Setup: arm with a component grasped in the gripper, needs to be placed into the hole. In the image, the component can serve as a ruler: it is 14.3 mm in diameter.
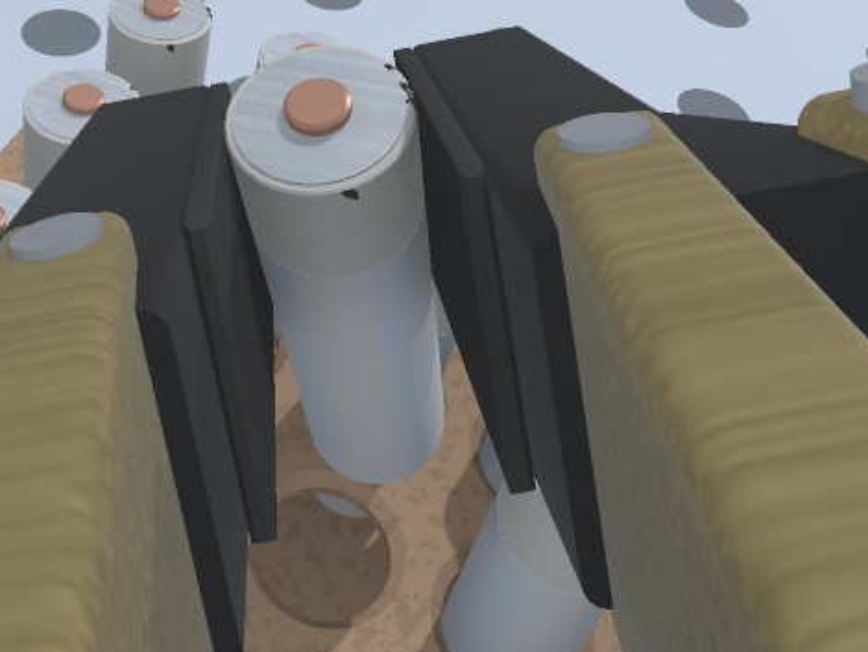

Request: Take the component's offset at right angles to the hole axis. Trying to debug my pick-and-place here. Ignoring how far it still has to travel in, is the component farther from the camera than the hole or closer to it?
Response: Farther

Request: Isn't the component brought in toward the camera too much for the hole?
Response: No

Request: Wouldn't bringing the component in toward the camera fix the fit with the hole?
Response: Yes

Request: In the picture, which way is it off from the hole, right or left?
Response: right

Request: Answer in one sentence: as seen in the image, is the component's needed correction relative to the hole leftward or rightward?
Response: Its needed correction is leftward.

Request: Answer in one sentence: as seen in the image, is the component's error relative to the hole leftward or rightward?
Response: Its error is rightward.

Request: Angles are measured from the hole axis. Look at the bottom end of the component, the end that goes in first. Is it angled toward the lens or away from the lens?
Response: away

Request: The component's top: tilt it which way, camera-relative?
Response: Away from the camera.

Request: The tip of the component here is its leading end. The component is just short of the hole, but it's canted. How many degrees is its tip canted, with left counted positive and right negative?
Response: -13°

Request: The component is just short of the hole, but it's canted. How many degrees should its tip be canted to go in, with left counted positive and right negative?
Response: +13°
